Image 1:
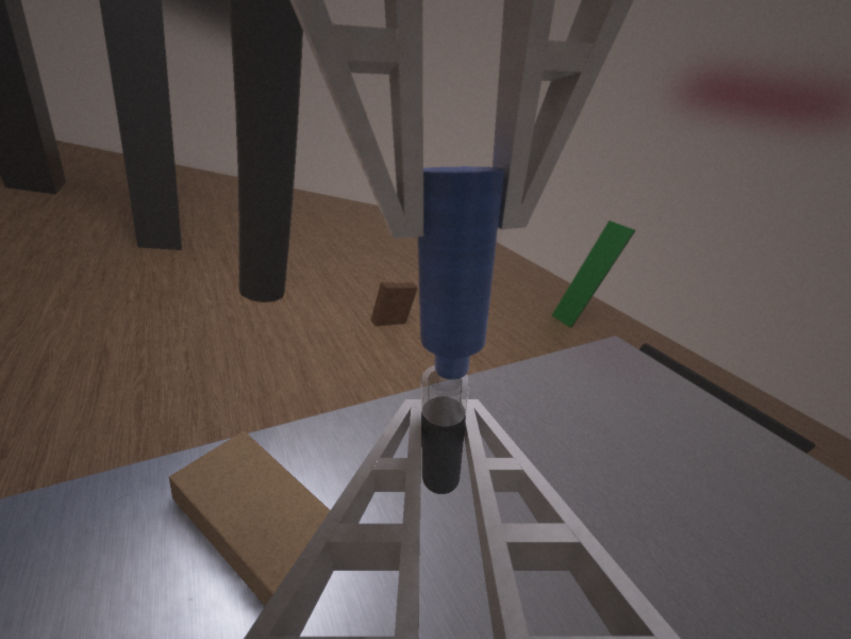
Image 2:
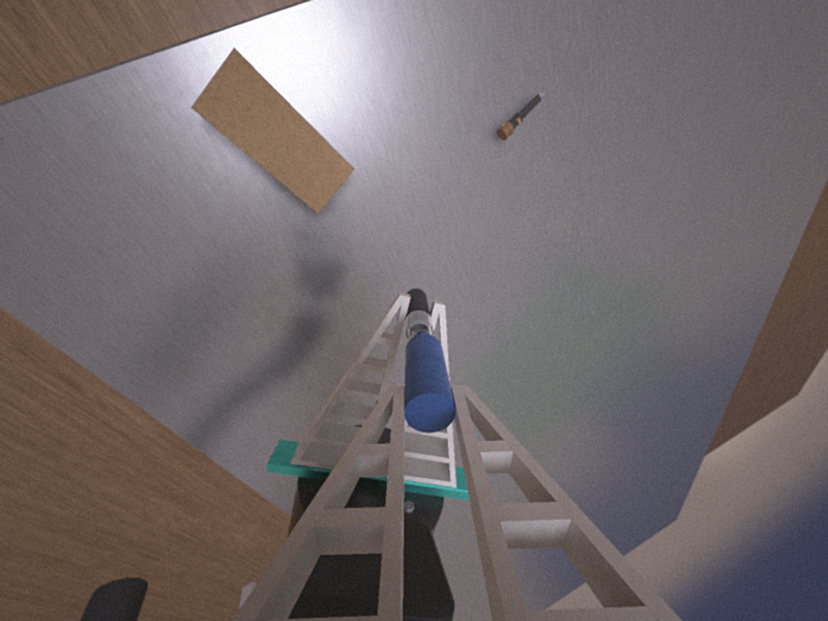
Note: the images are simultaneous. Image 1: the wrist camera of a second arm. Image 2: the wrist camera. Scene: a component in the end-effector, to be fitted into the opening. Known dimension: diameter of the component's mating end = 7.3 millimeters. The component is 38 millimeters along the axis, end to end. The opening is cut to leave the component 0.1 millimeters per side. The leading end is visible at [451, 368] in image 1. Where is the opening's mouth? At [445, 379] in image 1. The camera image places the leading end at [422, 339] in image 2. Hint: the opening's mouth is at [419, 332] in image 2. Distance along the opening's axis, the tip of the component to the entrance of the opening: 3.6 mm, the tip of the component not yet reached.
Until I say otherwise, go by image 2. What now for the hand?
Shift the component 0.9 mm left and 1.0 mm closer to the camera. Then guide it straight in.

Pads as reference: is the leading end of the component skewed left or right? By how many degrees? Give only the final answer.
0°
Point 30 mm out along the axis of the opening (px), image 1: [451, 244]
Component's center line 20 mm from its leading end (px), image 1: [454, 281]
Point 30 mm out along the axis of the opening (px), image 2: [424, 382]
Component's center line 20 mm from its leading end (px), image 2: [425, 371]
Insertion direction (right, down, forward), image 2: [-0.03, -0.41, 0.91]
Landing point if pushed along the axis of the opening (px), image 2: [422, 334]
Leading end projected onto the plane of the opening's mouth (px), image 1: [450, 381]

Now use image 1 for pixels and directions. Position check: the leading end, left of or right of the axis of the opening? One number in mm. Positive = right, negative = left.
+1.3
